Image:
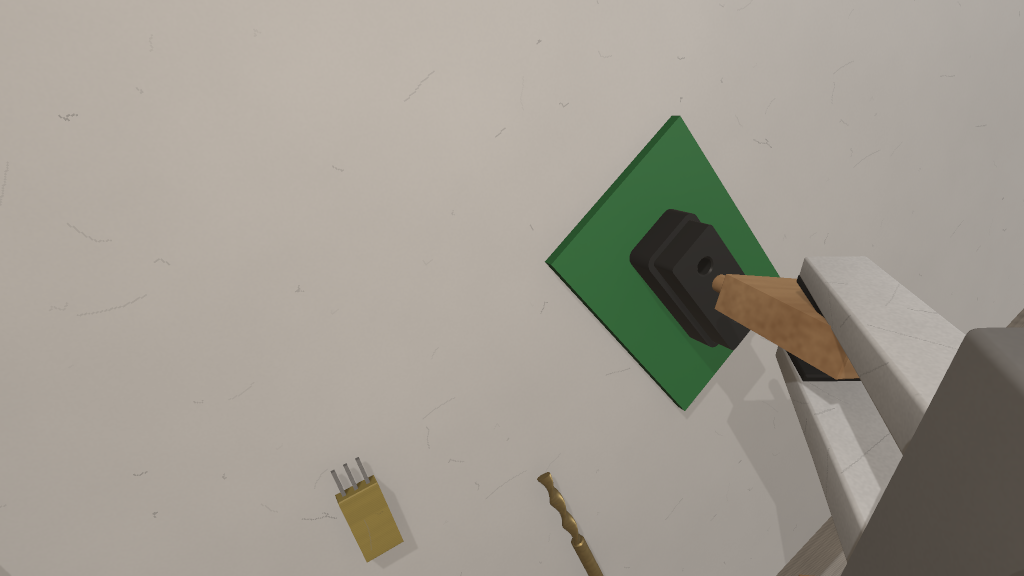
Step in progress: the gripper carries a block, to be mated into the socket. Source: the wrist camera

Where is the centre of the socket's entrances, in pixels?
(722, 290)
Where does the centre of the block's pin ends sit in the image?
(748, 283)
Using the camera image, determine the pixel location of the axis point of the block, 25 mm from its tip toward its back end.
(819, 319)
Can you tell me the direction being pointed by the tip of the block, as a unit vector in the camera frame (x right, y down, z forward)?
[-0.41, -0.37, 0.83]
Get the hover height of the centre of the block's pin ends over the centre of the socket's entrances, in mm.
10.3 mm
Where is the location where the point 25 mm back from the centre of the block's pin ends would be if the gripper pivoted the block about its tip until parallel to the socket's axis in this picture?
(825, 309)
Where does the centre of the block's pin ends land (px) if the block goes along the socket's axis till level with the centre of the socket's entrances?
(721, 275)
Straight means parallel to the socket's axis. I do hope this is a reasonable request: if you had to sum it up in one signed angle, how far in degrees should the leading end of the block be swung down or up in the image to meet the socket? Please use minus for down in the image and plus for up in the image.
-6.8°
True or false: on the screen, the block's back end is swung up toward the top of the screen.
False
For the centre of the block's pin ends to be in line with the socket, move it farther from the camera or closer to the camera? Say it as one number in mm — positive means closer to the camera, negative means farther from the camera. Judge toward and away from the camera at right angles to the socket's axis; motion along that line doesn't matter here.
-2.9
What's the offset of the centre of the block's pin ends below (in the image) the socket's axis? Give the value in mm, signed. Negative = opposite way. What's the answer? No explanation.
-4.4
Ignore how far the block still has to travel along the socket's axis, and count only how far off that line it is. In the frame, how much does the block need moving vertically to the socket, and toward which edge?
4.4 mm, toward the bottom edge
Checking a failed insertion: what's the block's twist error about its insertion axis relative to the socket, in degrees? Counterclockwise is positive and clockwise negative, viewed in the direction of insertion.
37.4°
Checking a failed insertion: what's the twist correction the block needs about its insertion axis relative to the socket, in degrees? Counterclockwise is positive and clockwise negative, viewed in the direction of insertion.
-37.4°
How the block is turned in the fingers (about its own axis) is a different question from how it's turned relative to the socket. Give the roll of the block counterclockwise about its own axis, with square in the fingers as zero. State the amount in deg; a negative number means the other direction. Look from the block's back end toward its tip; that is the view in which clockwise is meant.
-18.0
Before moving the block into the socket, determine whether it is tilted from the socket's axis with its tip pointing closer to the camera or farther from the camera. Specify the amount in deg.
Farther, 0.3°
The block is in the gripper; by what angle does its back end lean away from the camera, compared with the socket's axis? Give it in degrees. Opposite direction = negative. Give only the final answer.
-0.3
